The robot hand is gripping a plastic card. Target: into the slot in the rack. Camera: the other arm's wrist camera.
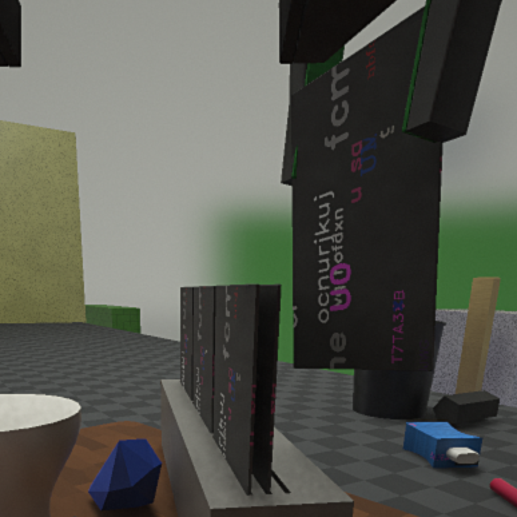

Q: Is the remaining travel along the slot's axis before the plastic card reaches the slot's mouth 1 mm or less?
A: no
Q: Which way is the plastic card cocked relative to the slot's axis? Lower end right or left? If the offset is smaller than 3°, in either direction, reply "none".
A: right
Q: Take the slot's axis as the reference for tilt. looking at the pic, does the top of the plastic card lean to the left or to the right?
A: left
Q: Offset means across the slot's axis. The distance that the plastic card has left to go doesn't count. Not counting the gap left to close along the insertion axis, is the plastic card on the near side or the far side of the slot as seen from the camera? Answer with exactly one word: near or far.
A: far
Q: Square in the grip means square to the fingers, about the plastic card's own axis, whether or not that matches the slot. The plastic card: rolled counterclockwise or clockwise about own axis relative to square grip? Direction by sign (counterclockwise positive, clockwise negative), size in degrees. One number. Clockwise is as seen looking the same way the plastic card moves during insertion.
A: 10
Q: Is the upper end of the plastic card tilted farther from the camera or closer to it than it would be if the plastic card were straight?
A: farther
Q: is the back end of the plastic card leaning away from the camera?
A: yes
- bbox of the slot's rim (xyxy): [240, 435, 290, 492]
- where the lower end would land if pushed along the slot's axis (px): (344, 455)
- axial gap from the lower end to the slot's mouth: 27.6 mm
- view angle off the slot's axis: 71°
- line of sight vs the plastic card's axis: 87°
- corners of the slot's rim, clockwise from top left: (240, 436), (245, 435), (290, 492), (284, 492)
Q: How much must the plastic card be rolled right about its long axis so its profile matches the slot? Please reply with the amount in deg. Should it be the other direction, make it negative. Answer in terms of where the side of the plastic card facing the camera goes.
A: -22
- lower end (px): (353, 369)
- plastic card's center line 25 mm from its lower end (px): (354, 284)
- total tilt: 7°
